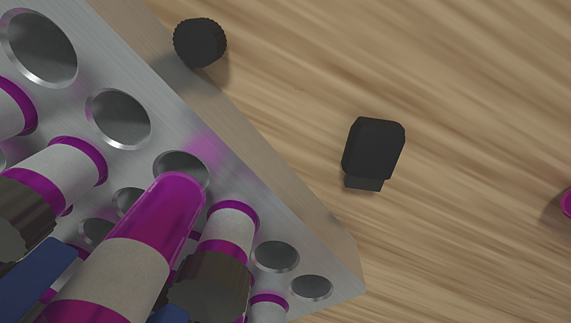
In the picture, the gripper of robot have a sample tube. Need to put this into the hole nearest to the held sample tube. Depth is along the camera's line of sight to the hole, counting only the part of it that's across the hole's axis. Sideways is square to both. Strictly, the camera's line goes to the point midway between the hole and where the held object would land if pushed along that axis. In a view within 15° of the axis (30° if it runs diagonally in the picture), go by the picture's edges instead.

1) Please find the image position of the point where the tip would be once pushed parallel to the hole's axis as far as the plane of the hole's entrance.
(186, 183)

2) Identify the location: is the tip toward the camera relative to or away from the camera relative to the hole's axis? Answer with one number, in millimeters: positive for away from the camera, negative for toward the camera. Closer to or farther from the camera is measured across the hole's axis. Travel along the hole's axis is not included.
2.5

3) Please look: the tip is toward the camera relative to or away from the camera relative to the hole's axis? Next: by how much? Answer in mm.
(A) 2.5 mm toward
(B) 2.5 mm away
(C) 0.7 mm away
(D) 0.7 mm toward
B

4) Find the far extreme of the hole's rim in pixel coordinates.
(171, 192)

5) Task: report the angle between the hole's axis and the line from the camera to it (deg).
41.6 degrees

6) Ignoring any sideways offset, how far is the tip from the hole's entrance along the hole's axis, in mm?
6.1 mm

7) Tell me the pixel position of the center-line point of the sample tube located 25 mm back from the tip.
(152, 233)

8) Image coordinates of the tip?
(180, 191)

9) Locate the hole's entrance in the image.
(182, 176)

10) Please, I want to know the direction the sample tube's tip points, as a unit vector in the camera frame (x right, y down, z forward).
[0.06, -0.51, 0.86]

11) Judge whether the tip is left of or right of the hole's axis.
Right

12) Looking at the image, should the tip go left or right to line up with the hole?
Left

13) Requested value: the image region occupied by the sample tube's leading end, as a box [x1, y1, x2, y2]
[157, 171, 204, 209]
